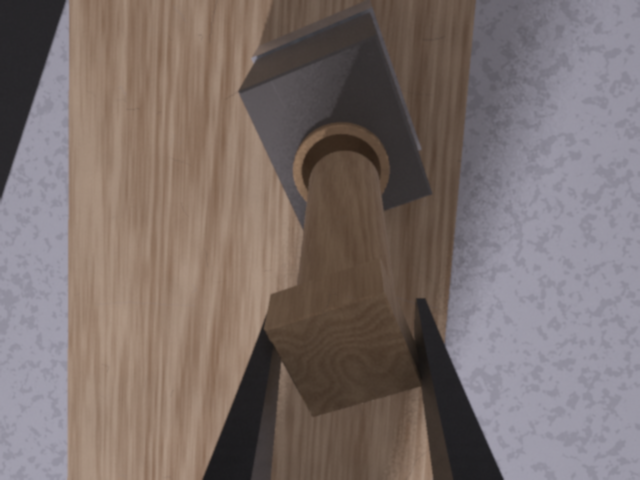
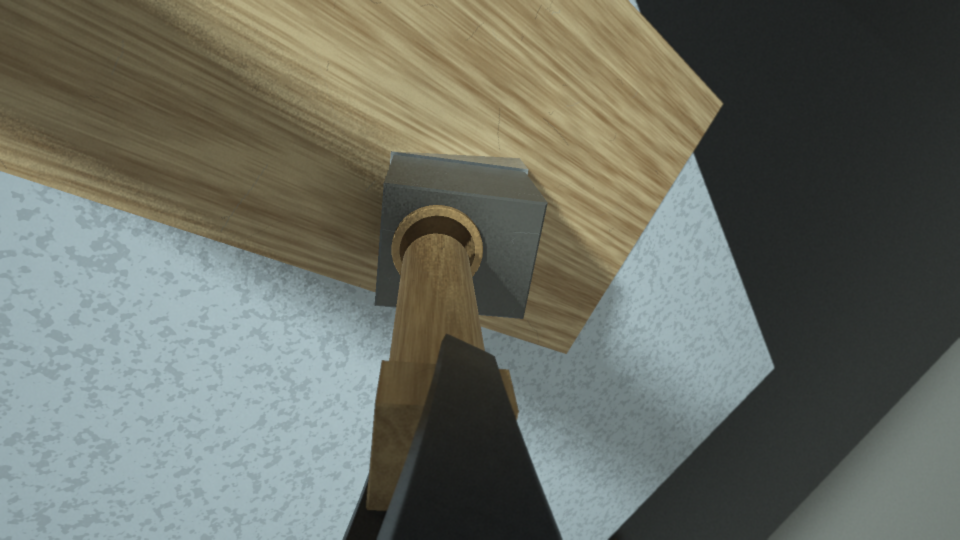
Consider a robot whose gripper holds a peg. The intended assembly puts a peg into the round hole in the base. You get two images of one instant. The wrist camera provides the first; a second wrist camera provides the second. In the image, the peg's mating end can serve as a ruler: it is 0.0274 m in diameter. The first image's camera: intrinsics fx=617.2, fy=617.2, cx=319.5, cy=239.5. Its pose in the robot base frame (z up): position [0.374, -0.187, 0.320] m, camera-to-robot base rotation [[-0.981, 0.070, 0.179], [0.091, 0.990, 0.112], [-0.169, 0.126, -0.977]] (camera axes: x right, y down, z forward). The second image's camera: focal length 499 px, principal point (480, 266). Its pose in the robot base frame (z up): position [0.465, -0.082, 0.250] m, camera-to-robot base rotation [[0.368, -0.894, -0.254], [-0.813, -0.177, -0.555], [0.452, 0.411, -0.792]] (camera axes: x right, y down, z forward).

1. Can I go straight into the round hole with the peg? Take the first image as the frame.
Yes. It's lined up and straight, so guide it straight in.

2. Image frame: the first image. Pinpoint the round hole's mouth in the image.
(341, 172)

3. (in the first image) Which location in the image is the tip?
(344, 182)

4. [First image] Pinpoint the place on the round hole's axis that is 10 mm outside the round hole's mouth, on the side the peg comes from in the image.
(341, 181)

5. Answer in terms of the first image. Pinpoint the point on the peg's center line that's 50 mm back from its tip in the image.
(344, 241)

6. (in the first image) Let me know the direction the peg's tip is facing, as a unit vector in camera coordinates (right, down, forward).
[0.03, -0.47, 0.88]

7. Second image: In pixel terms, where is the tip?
(436, 263)

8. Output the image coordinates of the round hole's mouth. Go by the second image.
(437, 251)

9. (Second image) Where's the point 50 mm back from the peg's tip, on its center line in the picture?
(437, 324)

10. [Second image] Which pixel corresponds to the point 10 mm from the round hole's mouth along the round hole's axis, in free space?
(437, 260)

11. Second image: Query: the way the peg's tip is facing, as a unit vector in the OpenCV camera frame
[-0.09, -0.40, 0.91]

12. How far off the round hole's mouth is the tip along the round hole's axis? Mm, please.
10.2 mm

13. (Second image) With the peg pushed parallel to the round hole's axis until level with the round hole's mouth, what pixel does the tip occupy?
(435, 253)

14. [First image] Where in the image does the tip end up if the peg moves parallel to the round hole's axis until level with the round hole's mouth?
(344, 172)
